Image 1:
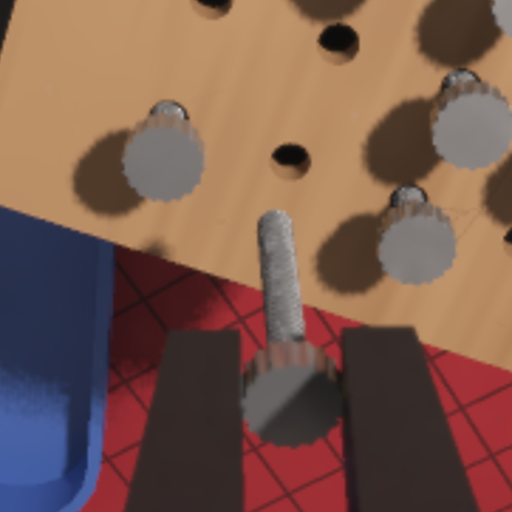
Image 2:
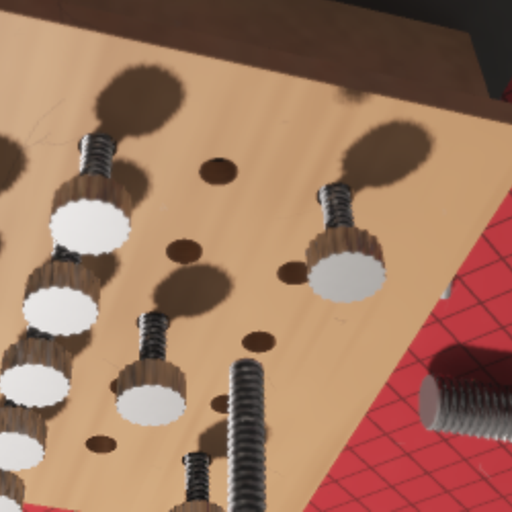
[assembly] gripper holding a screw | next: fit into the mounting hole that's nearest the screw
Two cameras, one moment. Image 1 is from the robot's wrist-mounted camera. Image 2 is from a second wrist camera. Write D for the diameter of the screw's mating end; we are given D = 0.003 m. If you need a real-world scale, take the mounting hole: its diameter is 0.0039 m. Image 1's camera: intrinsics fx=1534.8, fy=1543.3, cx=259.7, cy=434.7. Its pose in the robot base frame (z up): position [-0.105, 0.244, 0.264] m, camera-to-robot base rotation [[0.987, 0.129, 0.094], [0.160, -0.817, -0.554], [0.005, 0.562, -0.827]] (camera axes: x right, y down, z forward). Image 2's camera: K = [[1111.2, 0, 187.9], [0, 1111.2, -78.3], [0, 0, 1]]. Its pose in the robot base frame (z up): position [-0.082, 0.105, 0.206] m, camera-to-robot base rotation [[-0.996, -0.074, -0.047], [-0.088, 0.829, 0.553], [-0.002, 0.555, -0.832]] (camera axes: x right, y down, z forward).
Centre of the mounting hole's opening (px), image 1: [290, 162]
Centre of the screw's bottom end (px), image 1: [274, 224]
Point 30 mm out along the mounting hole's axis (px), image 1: [298, 322]
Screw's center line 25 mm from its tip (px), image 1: [292, 400]
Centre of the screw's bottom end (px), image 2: [246, 367]
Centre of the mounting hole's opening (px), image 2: [218, 171]
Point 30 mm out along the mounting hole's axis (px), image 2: [226, 468]
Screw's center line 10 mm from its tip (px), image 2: [247, 480]
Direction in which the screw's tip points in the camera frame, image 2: [0.04, -0.52, 0.85]
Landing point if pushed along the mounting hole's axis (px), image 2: [238, 193]
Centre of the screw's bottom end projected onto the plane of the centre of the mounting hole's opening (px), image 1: [271, 130]
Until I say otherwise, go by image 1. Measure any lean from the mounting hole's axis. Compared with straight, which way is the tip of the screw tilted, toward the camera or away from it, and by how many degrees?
Toward the camera, 2.5°
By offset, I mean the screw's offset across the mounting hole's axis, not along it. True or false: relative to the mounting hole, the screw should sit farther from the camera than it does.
True
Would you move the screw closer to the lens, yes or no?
No
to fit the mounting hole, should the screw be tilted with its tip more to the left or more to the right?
right
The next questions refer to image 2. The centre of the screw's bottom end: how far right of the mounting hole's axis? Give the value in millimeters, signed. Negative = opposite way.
1.9
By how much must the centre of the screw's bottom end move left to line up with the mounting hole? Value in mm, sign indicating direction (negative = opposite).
1.9
